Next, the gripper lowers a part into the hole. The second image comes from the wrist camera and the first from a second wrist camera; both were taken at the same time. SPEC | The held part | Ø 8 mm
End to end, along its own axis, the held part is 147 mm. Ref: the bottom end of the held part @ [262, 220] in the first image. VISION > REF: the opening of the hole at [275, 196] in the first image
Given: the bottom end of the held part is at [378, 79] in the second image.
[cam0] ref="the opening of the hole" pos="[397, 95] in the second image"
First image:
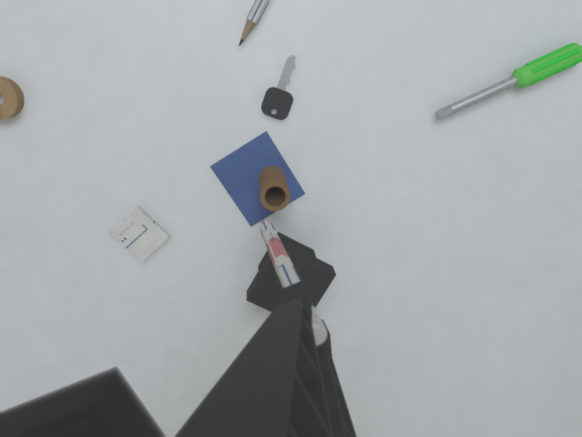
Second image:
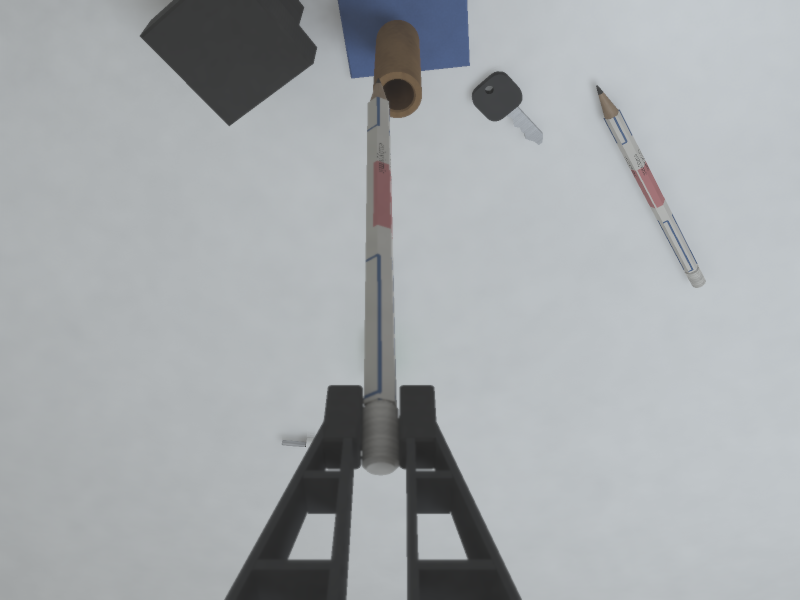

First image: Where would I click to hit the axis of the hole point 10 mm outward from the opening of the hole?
[276, 201]
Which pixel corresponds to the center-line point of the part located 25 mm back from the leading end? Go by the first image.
[267, 231]
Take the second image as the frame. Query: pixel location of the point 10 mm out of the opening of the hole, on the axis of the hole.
[397, 108]
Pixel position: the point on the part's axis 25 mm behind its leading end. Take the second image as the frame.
[378, 121]
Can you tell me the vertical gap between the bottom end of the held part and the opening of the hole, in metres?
0.012
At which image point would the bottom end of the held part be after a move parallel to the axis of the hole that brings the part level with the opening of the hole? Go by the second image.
[379, 64]
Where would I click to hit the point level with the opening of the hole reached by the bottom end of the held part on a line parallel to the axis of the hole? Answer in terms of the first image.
[262, 214]
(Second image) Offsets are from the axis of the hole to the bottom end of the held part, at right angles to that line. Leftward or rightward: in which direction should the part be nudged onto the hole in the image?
Rightward
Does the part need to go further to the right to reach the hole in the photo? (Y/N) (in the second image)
Y
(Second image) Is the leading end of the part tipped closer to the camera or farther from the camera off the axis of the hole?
closer
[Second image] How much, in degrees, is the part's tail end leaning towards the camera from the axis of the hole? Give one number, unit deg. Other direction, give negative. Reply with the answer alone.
-6
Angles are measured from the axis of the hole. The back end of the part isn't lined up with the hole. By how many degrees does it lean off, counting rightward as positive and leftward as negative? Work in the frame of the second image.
+2°
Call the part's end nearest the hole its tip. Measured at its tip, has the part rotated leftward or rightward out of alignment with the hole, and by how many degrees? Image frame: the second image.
Leftward, 2°
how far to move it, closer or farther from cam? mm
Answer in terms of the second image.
farther, 12 mm
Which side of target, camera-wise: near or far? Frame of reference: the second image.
Near.
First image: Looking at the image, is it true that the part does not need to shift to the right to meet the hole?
No
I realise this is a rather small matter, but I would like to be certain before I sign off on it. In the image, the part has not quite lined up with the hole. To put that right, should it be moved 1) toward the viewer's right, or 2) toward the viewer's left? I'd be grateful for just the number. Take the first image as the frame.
1
